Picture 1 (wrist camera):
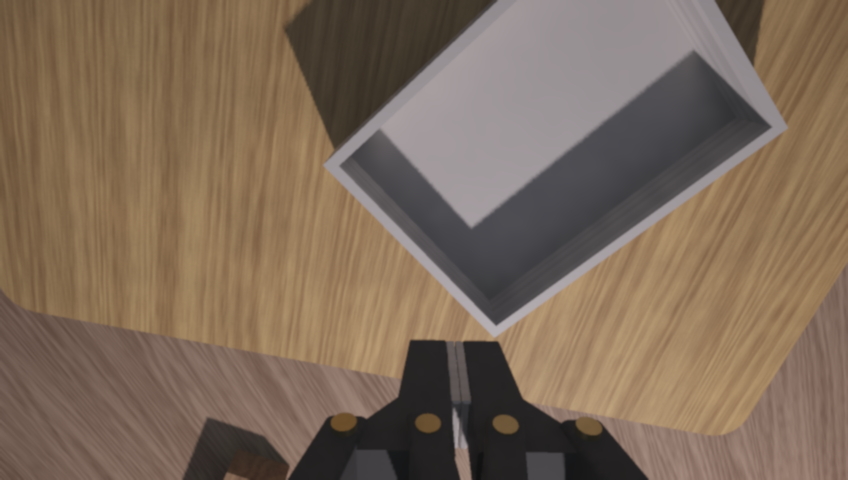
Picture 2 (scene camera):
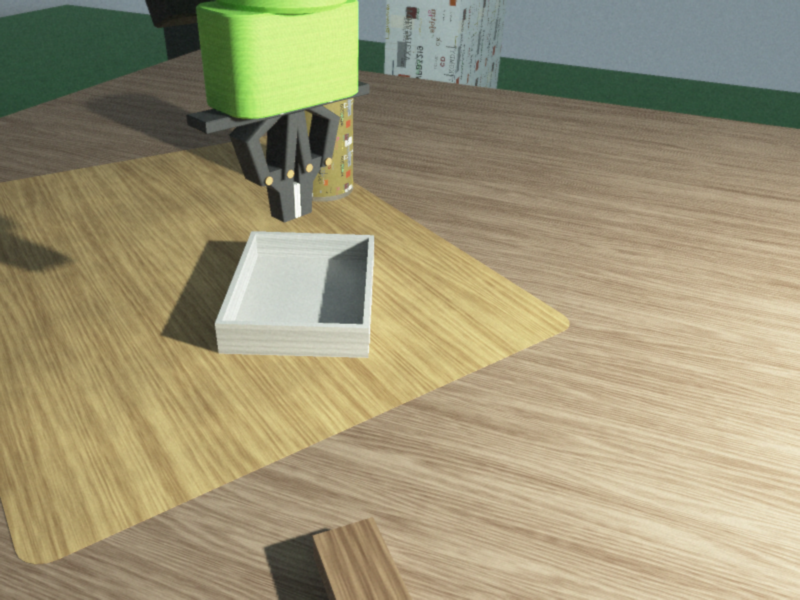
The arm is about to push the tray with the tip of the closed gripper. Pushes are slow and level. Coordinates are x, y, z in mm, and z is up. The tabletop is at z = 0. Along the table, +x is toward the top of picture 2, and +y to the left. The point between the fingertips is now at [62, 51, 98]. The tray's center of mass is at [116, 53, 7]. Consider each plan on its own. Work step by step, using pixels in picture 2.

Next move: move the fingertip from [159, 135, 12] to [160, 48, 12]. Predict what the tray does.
Center of mass: [304, 293]
Path: [207, 256] to [317, 260]
Looking along the push, its line passes 43 mm left of the center of mass.
Pushing on the left turns it clockwise.
Answer: It slides, and turns clockwise by about 35° (seen from above).

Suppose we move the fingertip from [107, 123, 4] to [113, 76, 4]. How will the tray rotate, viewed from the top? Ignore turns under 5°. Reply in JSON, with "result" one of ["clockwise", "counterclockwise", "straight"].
Center of mass: [304, 293]
Path: [207, 300] to [273, 298]
Looking along the push, its line passes 1 mm right of the center of mass.
That leaves almost no lever to turn it.
Answer: {"result": "straight"}

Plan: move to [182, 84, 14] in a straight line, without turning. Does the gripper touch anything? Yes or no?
Path of the gripper's tip: [291, 214] to [275, 242]
Height above the table: 98 mm to 14 mm
After 133 mm, a finger hits the tray at [279, 234].
Answer: Yes

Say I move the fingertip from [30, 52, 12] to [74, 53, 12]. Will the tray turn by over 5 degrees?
Center of mass: [304, 293]
Path: [289, 359] to [297, 320]
The line of the push goes through the center of mass.
That leaves almost no lever to turn it.
Answer: No

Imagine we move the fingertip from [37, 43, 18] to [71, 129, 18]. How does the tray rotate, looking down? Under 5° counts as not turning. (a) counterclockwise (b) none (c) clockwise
Center of mass: [304, 293]
Path: [304, 345] to [183, 311]
Looking along the push, its line passes 70 mm left of the center of mass.
Pushing on the left turns it clockwise.
Answer: c
